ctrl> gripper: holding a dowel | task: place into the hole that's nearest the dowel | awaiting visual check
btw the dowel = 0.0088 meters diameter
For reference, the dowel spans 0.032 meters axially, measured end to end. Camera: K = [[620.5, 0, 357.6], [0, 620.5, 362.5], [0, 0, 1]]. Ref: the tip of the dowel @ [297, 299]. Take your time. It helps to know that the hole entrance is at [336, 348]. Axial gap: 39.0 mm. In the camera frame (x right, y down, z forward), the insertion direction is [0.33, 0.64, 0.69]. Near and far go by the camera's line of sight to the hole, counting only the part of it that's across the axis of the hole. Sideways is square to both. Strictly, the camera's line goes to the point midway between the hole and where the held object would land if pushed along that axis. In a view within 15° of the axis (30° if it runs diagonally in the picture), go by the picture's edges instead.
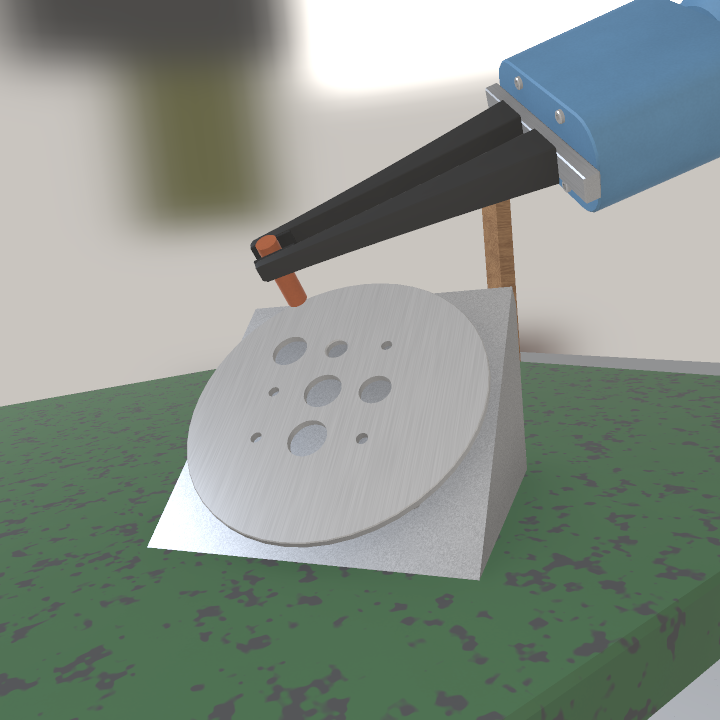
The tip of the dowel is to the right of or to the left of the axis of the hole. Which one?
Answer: left
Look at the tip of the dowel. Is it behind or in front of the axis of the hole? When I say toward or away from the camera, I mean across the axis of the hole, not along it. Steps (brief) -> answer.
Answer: Tip at [297, 299], hole at [336, 348]
Gap along the axis ≈ 39.0 mm
Pushed straight in, it lands at [330, 358]
Its miss has a component of 6.0 px toward the viewer
Scale that way ≈ 1.41 px/mm
Offset = 6.0 / 1.41 = 4.3 mm
Answer: in front
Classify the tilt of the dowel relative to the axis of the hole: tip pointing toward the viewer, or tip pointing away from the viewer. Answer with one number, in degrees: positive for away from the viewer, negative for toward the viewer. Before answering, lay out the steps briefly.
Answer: Tip at [297, 299]
30 mm back along its center line: [268, 246]
If it were straight, that would be at [267, 245]
The difference has a component of 0.8 px toward the viewer
At about 1.33 px/mm, that's 0.8 / 1.33 = 0.6 mm
Its tail end leans asin(0.6 / 30) = 1° that way, so its tip points away from the viewer
Answer: 1
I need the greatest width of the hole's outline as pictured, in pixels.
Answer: 23 px
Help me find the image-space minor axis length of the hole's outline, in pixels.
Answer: 15 px
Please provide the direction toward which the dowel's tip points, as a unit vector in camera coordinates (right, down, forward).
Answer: [0.32, 0.63, 0.71]
